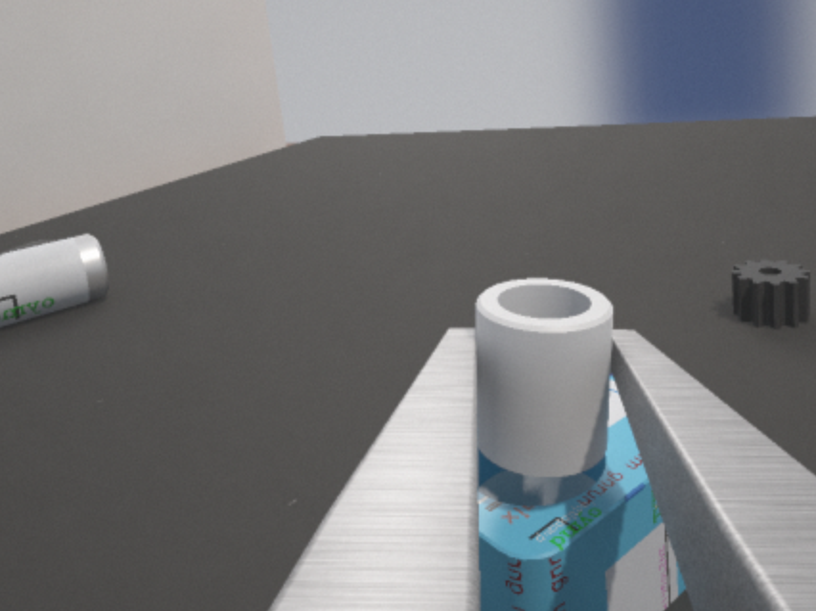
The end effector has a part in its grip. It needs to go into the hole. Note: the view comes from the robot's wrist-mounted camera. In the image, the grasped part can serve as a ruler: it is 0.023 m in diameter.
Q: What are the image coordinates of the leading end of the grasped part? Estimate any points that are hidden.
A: [540, 436]

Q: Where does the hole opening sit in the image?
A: [533, 458]

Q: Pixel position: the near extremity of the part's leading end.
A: [545, 477]

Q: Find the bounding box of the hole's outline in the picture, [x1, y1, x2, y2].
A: [462, 419, 606, 506]

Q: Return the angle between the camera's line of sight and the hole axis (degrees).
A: 56°

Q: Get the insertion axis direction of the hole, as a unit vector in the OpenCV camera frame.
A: [0.10, 0.98, 0.18]

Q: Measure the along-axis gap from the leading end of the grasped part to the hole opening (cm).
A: 0.8 cm

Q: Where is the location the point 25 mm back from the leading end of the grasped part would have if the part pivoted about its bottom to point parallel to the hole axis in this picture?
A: [528, 302]

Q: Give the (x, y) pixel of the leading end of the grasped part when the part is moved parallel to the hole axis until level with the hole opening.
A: [544, 476]

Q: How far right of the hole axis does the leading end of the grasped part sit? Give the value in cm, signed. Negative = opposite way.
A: +0.2

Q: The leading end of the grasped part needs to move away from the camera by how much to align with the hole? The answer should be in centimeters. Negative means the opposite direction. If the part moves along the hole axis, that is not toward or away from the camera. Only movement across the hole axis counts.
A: +0.5

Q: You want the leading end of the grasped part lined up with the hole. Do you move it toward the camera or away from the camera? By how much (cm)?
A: away, 0.5 cm

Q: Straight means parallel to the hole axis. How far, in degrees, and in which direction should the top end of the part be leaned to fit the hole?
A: 6° to the left

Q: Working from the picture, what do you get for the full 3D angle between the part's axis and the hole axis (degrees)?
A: 6°
